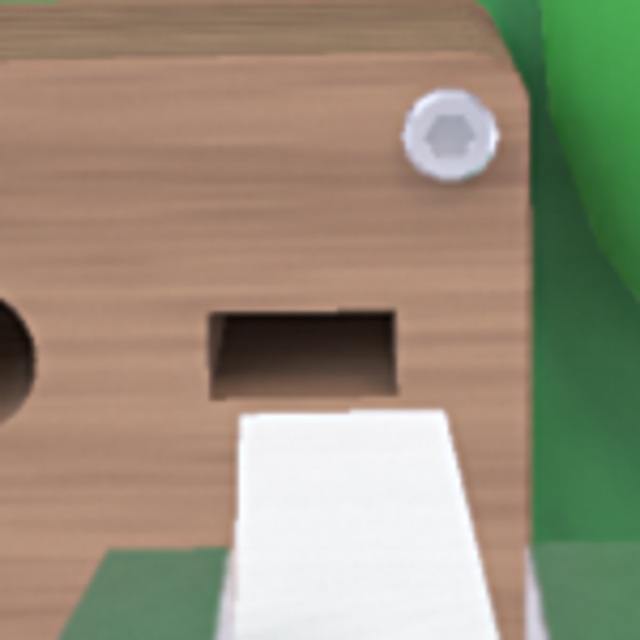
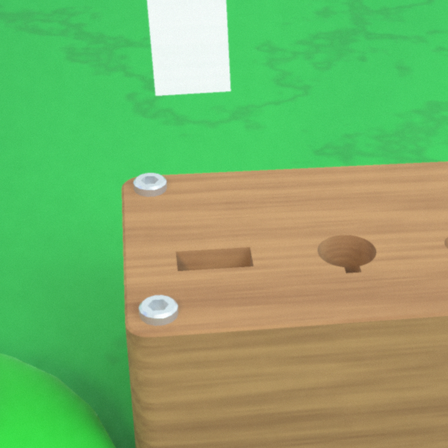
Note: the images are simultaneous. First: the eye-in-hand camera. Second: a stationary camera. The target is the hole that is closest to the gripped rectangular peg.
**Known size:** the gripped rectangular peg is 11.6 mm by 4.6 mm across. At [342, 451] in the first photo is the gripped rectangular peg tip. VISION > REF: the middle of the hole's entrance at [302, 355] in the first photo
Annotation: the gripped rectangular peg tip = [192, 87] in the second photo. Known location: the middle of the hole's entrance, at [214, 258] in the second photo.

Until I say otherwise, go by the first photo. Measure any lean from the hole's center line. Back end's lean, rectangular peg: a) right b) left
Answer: a
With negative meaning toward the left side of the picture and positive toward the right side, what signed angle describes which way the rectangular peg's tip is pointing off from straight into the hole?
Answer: -1.7°
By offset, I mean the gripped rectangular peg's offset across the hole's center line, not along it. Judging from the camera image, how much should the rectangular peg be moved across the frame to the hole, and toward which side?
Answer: 2.8 mm toward the left
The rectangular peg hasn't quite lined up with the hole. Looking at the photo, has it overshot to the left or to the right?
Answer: It has overshot to the right.
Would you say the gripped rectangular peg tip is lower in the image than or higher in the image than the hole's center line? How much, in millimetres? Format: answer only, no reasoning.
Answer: higher, 2.3 mm
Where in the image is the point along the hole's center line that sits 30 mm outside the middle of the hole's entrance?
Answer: [295, 469]
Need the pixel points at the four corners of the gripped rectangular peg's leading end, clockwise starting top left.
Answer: [240, 415], [443, 410], [444, 488], [242, 492]
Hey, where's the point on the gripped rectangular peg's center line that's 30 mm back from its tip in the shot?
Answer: [360, 626]
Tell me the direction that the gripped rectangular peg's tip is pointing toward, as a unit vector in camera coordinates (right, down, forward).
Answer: [0.00, -0.22, 0.97]
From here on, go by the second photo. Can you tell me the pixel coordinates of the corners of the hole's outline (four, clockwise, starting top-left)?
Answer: [175, 251], [250, 247], [253, 266], [177, 271]
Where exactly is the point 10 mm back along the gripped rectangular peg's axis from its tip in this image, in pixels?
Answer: [188, 27]
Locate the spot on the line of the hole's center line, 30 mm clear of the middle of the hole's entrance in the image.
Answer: [210, 105]
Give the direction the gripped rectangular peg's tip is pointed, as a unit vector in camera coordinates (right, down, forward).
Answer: [-0.02, 0.83, 0.55]
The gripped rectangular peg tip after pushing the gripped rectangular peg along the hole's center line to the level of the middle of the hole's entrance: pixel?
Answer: [199, 266]
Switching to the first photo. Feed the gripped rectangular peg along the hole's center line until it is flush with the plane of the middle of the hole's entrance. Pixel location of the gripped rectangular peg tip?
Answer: [343, 323]
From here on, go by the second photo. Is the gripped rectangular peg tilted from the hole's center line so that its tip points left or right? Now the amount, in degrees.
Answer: right, 1.7°
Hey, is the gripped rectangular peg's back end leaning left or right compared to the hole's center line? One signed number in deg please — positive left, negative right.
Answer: 1.7
